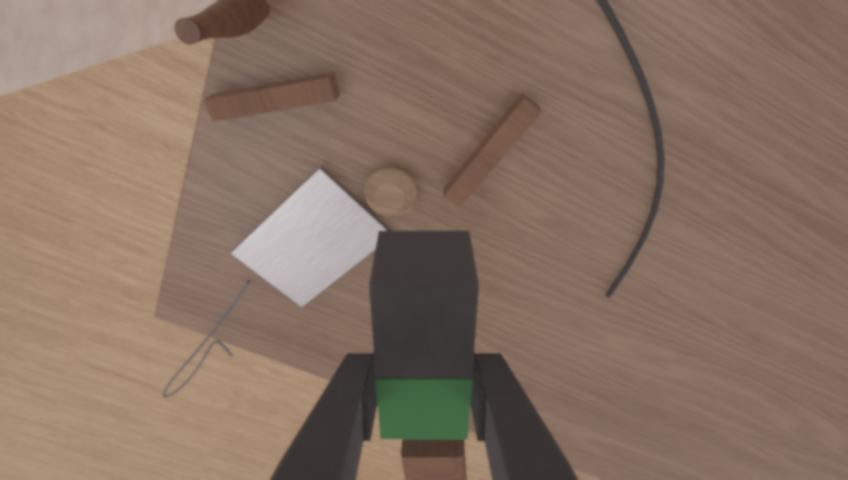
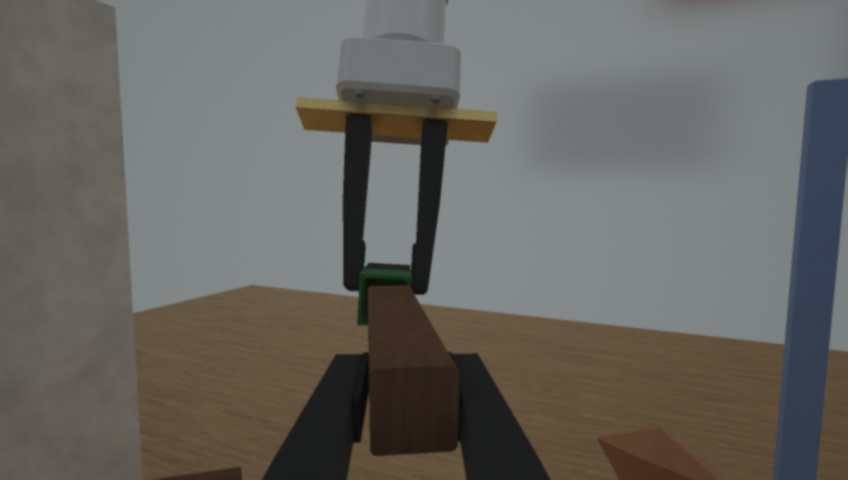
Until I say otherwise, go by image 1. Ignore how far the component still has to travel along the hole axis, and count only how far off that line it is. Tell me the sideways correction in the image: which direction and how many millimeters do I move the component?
Left, 2 mm

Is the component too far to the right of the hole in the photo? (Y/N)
Y

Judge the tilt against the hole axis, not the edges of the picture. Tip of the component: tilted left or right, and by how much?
Left by 5°

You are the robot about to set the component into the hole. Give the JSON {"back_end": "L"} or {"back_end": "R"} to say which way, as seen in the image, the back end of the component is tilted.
{"back_end": "R"}
